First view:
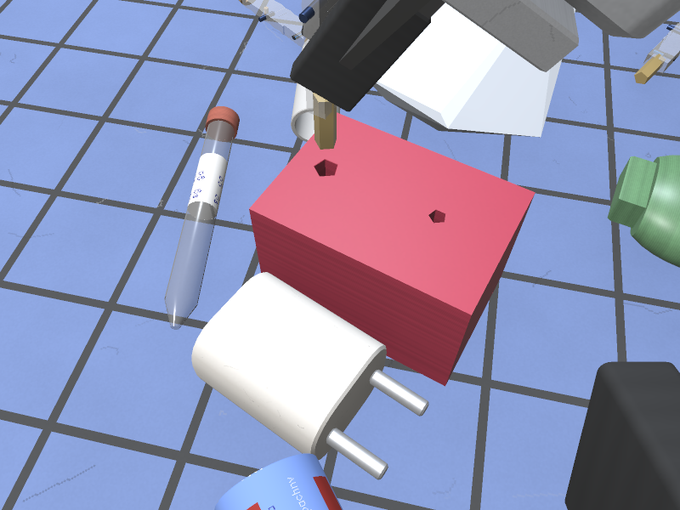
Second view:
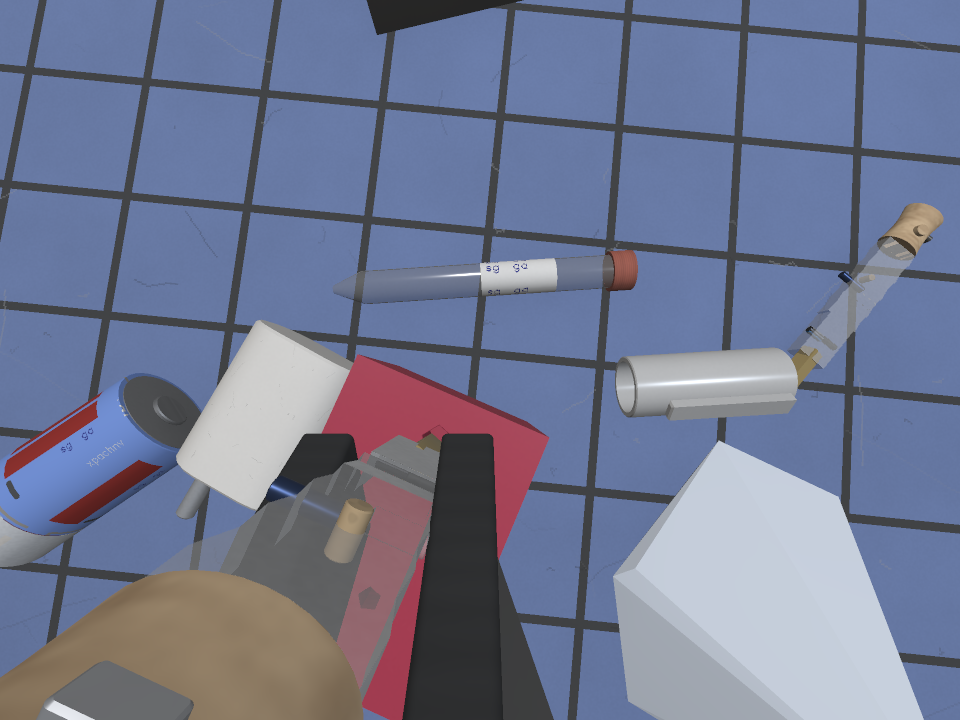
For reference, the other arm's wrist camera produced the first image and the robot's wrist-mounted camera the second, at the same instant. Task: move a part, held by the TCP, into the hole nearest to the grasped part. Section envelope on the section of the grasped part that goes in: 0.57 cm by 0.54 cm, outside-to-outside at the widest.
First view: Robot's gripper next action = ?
It's lined up and straight, so push it straight in.
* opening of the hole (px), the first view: [326, 168]
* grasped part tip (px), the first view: [326, 142]
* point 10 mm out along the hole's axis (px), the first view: [325, 141]
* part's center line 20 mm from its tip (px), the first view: [324, 79]
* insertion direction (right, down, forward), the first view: [-0.01, 0.58, 0.82]
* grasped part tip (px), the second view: [430, 449]
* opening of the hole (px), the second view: [437, 442]
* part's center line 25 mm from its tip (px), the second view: [401, 482]
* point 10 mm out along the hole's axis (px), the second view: [431, 449]
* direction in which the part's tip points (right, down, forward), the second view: [0.00, 0.07, 1.00]
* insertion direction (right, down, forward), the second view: [0.00, 0.07, 1.00]
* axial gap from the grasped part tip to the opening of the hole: 9.6 mm
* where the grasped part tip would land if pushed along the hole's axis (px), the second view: [436, 442]
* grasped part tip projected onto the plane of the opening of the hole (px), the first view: [326, 168]
